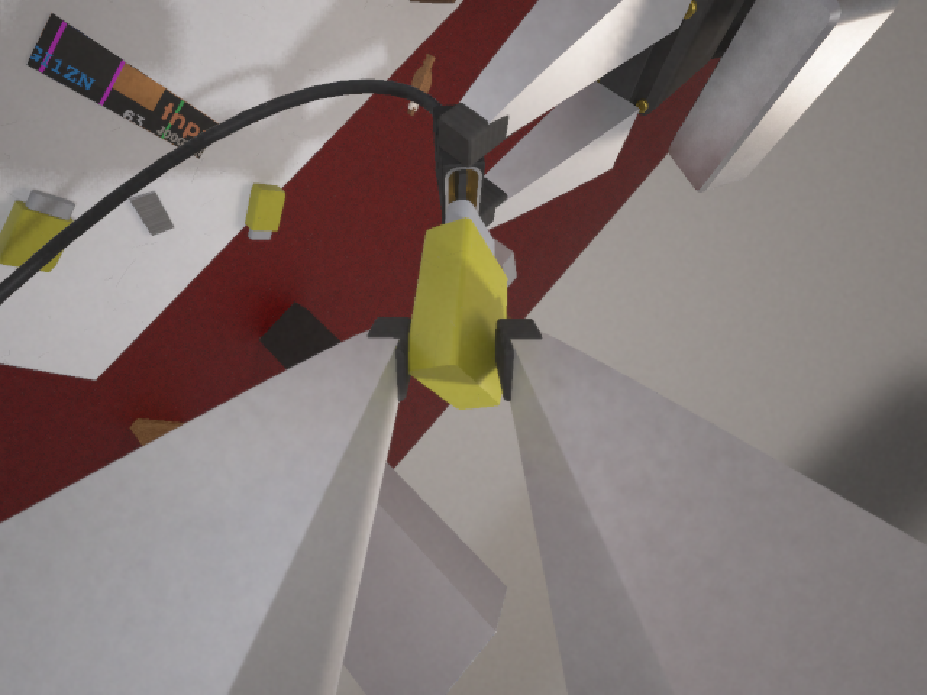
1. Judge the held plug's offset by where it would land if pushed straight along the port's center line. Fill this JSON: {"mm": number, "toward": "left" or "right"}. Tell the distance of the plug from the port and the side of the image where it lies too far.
{"mm": 1, "toward": "right"}

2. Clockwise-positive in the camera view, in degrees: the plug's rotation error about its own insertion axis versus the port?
-28°

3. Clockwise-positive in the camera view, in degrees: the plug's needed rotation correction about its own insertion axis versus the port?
28°

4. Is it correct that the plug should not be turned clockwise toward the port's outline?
No

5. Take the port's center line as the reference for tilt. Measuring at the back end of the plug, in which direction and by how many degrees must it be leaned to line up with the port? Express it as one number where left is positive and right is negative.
-11°

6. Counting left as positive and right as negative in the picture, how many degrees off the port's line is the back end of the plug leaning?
11°

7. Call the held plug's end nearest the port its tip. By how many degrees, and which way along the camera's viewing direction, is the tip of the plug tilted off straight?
9° away from the camera

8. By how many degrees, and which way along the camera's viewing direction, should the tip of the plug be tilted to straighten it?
9° toward the camera

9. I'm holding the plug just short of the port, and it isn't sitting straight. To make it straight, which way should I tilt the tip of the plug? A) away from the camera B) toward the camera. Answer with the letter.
B

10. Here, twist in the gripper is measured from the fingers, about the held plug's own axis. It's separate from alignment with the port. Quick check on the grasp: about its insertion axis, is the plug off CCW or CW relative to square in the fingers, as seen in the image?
CCW

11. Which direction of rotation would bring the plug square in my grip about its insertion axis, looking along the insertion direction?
Clockwise

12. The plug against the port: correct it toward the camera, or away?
toward the camera
